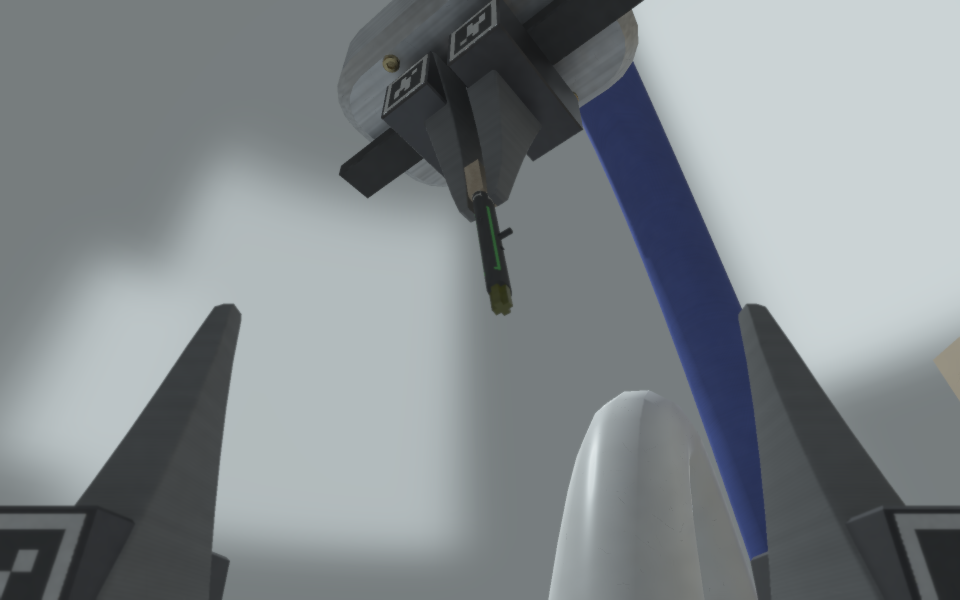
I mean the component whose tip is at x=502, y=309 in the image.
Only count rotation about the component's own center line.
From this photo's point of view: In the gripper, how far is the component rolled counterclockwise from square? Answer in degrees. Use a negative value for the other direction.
-6
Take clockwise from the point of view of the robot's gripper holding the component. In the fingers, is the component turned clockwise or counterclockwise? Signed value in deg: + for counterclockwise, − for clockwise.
+6
